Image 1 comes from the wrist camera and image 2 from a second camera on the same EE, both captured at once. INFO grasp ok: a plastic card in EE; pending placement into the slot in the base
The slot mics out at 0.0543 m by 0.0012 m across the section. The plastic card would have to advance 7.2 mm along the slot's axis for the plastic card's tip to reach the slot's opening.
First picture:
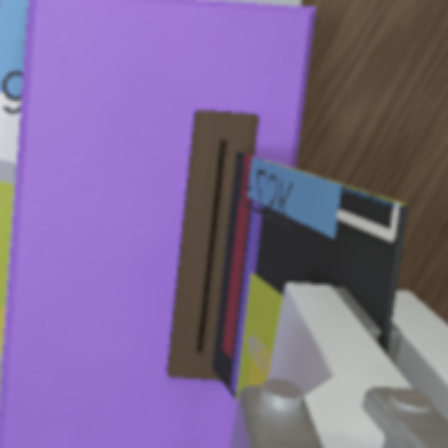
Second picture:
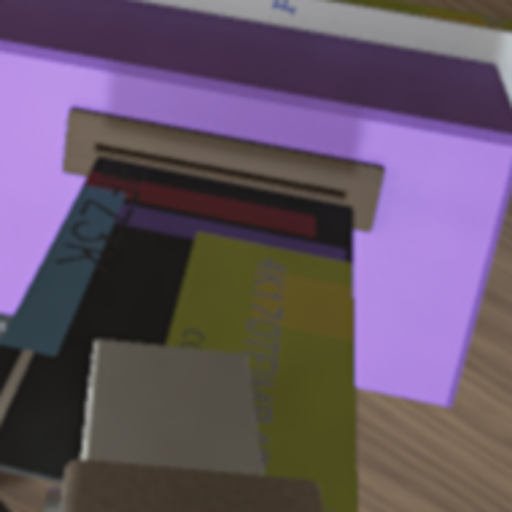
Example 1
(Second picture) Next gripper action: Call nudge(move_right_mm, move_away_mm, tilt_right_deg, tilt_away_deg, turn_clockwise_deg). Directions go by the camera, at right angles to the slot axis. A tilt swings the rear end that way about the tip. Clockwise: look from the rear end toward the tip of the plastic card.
nudge(-1.4, 1.9, 1, 2, 0)
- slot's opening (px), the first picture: (212, 249)
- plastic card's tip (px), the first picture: (225, 262)
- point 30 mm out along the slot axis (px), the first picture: (242, 278)
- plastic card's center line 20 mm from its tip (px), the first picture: (249, 281)
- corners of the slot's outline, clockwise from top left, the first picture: (221, 145), (226, 146), (203, 348), (198, 348)
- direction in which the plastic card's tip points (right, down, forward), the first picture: [-0.03, -0.16, 0.99]
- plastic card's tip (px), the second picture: (223, 181)
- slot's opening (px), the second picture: (219, 171)
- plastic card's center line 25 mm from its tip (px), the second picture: (208, 245)
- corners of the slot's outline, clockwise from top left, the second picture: (101, 146), (340, 191), (339, 196), (101, 151)
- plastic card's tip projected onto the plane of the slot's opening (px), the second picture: (227, 165)
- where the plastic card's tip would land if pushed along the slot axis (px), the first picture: (218, 255)
